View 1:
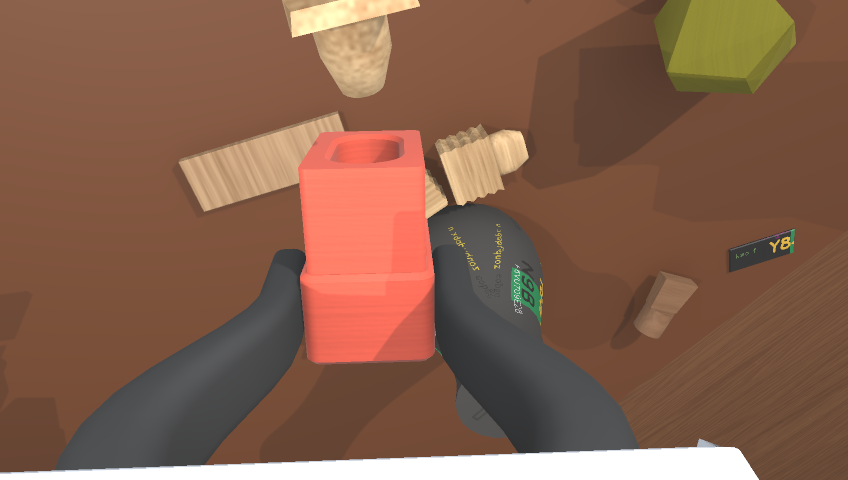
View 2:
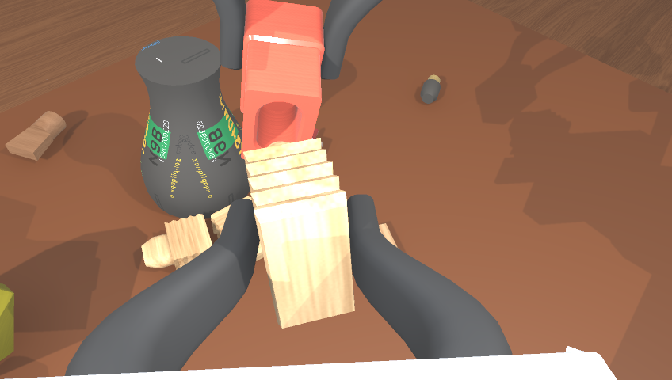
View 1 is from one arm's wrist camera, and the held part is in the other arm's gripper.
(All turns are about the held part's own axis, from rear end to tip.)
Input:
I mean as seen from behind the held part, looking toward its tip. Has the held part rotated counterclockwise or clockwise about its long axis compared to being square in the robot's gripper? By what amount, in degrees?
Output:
Counterclockwise, 2.7 degrees

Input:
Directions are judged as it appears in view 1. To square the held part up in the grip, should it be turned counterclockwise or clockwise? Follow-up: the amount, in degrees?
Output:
Clockwise, 2.7 degrees

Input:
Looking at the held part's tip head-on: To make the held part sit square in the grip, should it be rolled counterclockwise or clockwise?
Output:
Counterclockwise
